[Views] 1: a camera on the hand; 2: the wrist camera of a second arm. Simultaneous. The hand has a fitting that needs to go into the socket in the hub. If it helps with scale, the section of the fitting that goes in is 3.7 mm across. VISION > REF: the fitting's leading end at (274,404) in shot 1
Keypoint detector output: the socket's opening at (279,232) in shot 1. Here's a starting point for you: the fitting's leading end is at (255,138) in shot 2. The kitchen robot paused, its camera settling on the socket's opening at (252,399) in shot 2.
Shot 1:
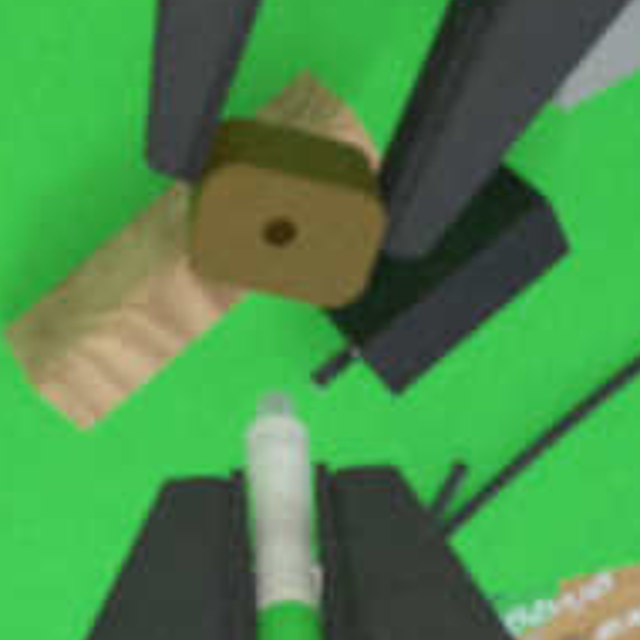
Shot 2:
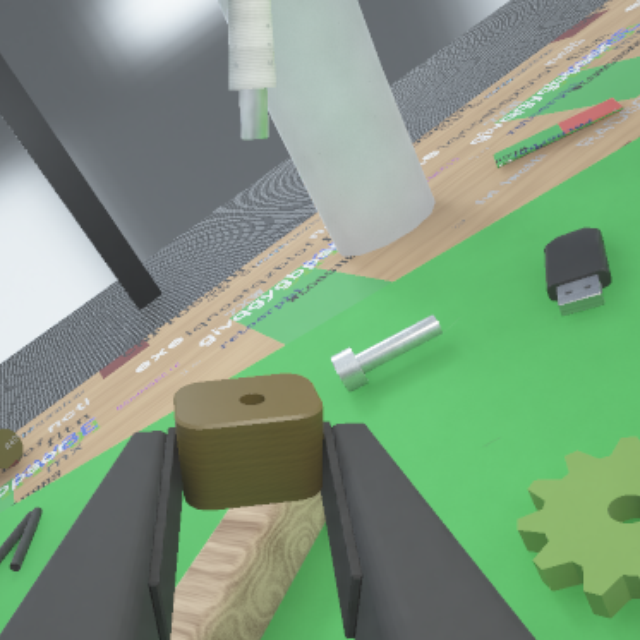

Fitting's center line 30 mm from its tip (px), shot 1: (288,615)
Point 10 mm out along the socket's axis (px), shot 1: (283,270)
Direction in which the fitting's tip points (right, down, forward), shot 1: [0.01, -0.60, 0.80]
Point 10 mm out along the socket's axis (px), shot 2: (249,342)
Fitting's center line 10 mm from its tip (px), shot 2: (251,53)
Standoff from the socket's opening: 40 mm
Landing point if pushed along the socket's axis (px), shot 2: (266,398)
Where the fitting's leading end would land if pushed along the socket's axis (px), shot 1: (262,226)
